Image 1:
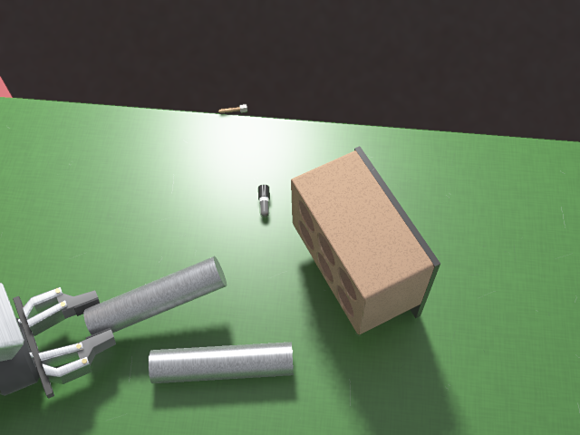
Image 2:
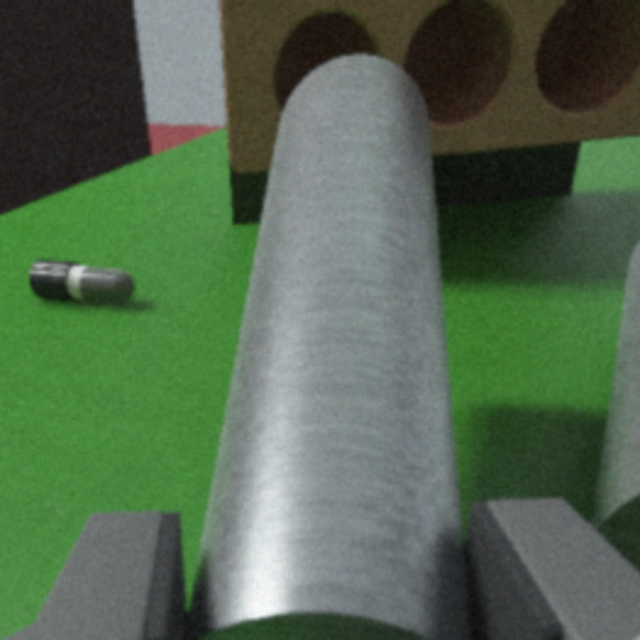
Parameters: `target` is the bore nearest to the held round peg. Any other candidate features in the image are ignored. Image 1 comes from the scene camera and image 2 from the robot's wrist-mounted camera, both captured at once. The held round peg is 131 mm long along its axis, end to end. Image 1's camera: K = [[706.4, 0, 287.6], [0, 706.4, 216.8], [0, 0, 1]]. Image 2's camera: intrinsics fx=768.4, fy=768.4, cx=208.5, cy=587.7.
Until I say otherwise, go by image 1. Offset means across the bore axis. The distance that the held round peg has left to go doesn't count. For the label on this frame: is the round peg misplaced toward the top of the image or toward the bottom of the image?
Top
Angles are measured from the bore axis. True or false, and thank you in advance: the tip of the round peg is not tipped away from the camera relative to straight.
True
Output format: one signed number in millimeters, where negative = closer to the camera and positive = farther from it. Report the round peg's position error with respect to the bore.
1.6
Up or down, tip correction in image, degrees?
Up 3°
